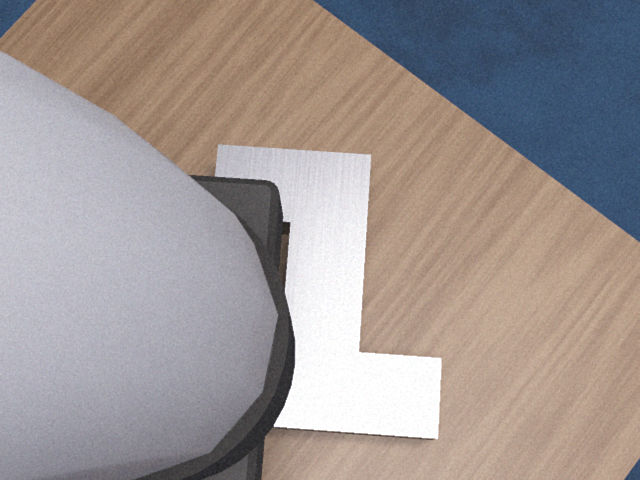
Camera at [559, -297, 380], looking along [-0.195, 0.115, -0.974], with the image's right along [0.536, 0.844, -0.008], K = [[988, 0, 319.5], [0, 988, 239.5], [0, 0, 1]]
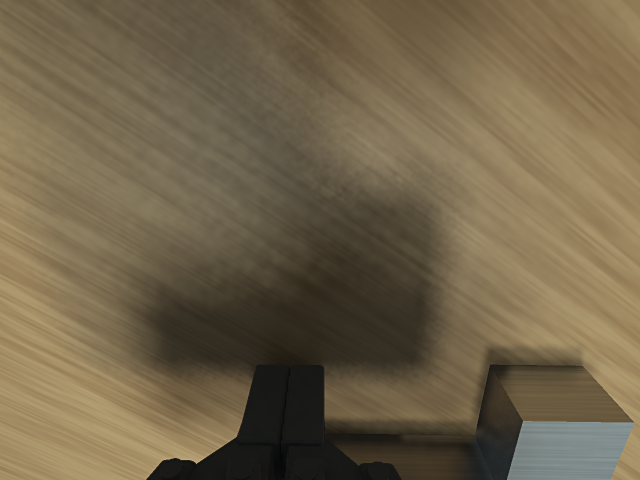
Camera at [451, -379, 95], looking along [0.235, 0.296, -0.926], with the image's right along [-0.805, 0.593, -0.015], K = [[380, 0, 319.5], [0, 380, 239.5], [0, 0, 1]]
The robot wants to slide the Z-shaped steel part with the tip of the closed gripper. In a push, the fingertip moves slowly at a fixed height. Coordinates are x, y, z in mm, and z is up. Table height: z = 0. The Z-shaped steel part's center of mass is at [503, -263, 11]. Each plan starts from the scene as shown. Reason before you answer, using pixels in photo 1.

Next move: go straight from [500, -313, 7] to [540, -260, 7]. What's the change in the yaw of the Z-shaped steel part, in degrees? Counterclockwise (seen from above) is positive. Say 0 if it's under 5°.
Center of mass: [324, 291]
Path: [207, 359] to [381, 371]
Looking along the push, its line passes 28 mm right of the center of mass.
Pushing on the right turns it counterclockwise.
Answer: 39

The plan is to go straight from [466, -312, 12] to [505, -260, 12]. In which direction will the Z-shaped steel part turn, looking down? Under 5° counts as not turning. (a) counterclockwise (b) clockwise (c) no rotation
Center of mass: [324, 291]
Path: [163, 281] to [333, 293]
Looking along the push, its line passes 1 mm right of the center of mass.
That leaves almost no lever to turn it.
Answer: c

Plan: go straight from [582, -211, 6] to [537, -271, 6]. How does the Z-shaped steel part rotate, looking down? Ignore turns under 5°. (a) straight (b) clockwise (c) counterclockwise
Center of mass: [324, 291]
Path: [553, 396] to [352, 381]
Looking along the push, its line passes 33 mm left of the center of mass.
Pushing on the left turns it clockwise.
Answer: b

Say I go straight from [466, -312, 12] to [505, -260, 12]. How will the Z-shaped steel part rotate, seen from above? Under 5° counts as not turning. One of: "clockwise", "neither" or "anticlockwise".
Center of mass: [324, 291]
Path: [163, 280] to [333, 292]
The line of the push goes through the center of mass.
That leaves almost no lever to turn it.
Answer: neither

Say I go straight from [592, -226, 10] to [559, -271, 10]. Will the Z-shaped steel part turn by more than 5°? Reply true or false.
Center of mass: [324, 291]
Path: [538, 442] to [388, 431]
Looking along the push, its line passes 50 mm left of the center of mass.
Pushing on the left turns it clockwise.
Answer: true
